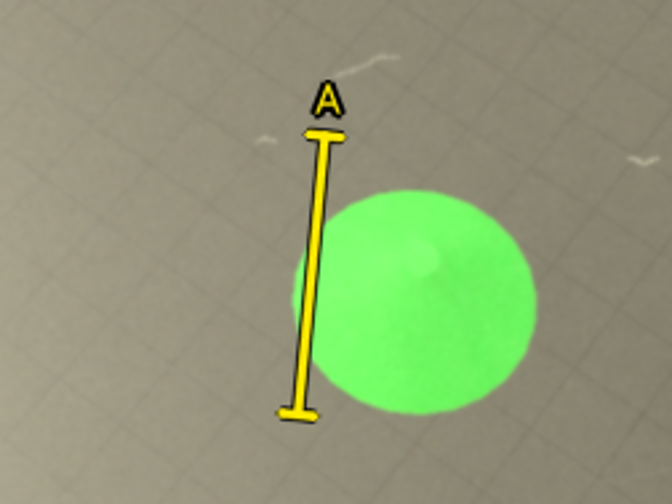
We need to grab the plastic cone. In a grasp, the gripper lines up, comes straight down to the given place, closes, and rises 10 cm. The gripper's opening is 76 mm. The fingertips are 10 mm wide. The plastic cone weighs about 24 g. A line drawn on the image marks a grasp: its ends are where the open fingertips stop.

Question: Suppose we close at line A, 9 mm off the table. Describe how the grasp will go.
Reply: The fingers miss it, and close on air.
